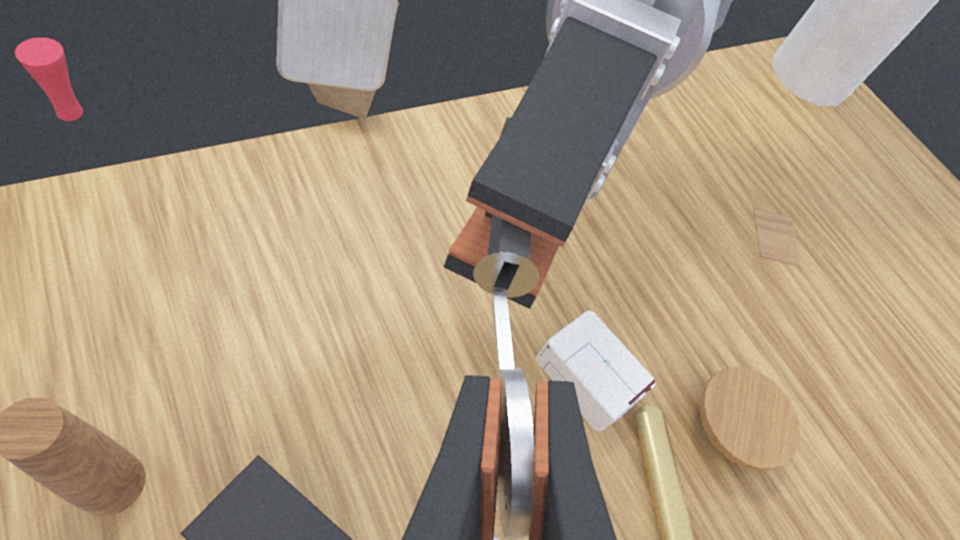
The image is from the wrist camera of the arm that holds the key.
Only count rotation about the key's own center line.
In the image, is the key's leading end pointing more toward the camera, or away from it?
away
